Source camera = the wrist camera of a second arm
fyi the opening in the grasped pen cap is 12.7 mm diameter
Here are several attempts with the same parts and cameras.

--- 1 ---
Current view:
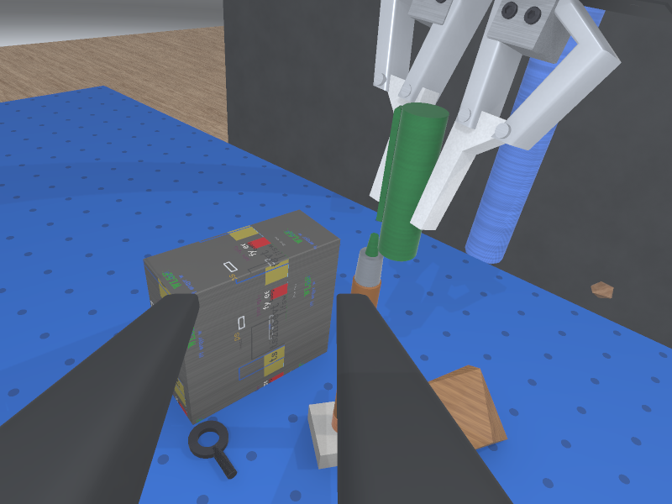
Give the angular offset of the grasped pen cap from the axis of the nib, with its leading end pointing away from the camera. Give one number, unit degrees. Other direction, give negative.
0.0
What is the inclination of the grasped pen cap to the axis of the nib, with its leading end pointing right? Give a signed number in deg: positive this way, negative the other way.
0.0

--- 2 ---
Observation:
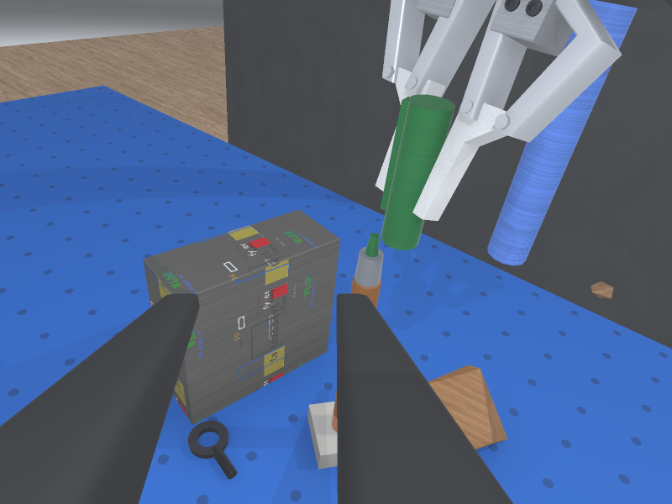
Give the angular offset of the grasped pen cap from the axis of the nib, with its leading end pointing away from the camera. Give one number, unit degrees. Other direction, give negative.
+1.6
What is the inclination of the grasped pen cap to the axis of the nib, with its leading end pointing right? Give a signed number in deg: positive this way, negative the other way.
-1.5

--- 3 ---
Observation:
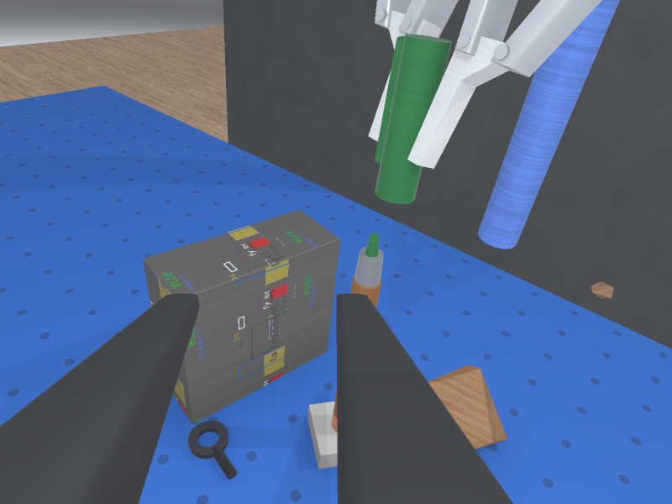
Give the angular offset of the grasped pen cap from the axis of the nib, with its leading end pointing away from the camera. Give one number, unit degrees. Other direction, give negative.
-4.3
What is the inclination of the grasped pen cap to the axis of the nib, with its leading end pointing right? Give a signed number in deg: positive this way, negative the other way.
-1.5

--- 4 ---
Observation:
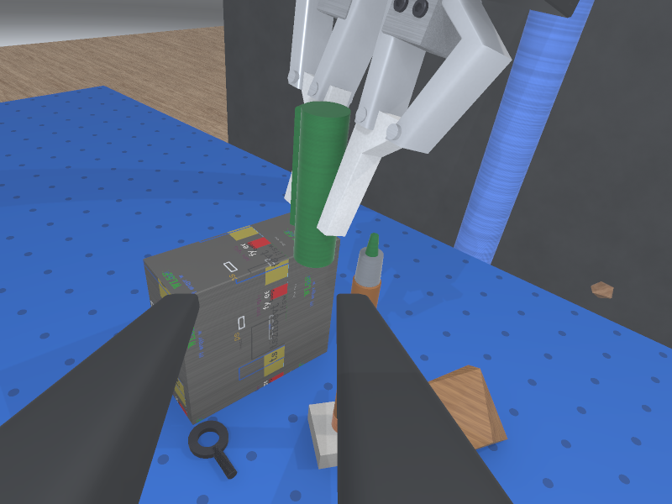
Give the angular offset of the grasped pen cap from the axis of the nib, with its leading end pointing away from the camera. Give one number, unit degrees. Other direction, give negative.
0.0
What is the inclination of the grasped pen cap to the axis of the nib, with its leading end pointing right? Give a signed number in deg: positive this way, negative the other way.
0.0

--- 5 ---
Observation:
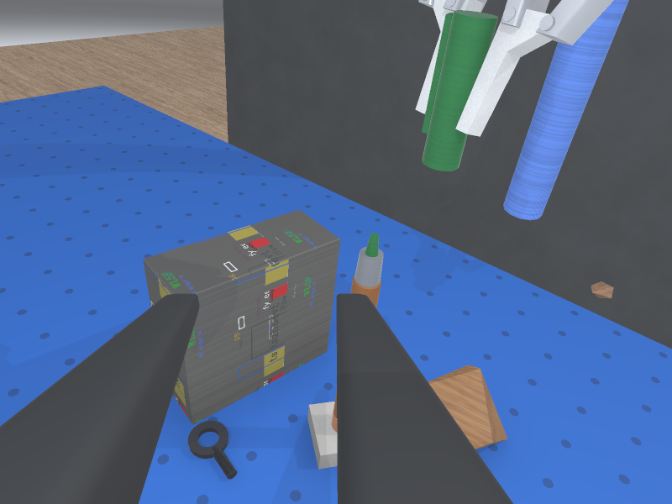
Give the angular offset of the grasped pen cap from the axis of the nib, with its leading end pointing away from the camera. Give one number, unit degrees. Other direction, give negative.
0.0
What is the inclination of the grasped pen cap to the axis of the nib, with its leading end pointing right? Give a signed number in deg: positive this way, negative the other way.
0.0

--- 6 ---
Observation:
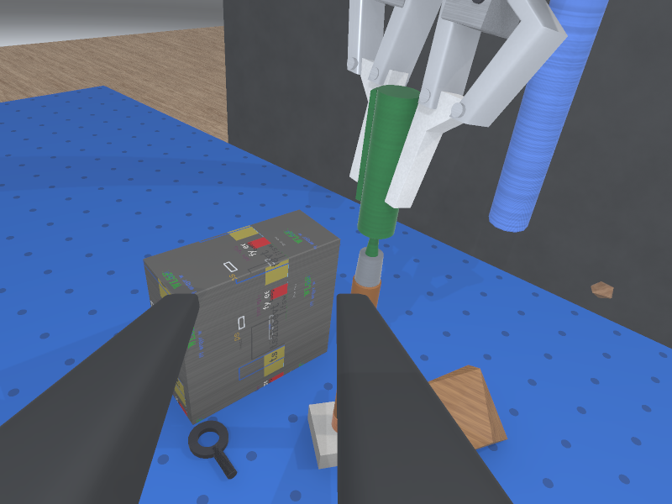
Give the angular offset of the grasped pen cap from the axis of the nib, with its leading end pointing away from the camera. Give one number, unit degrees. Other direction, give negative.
-0.1
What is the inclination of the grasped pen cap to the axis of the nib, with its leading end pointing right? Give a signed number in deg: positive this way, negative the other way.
-0.3

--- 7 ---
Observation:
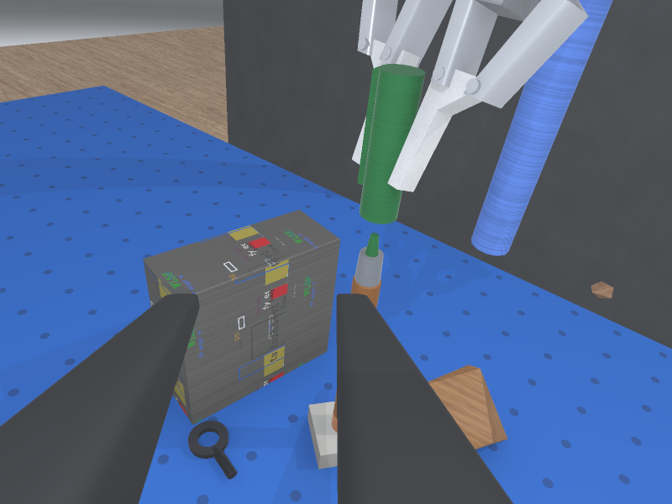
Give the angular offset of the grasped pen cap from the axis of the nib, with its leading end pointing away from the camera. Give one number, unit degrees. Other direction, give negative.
0.0
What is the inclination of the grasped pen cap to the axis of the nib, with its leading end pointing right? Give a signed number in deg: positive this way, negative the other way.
0.0

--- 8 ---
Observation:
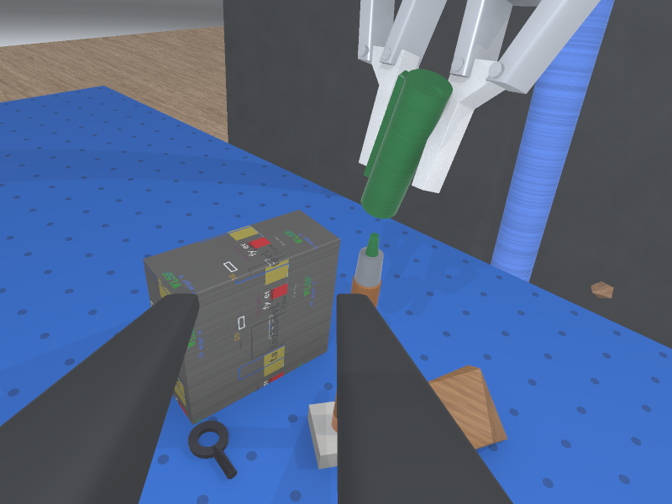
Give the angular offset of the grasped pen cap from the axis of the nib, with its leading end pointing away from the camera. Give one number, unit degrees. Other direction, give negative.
+14.9
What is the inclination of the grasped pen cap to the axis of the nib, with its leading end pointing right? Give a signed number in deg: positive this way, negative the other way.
-9.7
